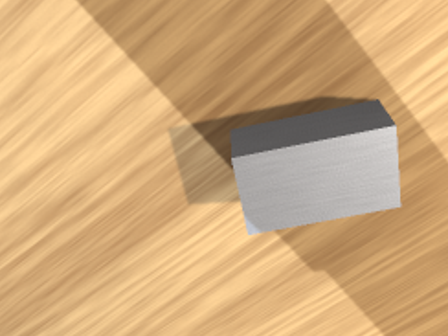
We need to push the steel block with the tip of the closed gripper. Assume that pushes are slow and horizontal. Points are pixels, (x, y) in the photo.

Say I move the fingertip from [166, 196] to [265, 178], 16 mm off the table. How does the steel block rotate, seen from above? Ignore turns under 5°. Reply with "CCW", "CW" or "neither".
neither
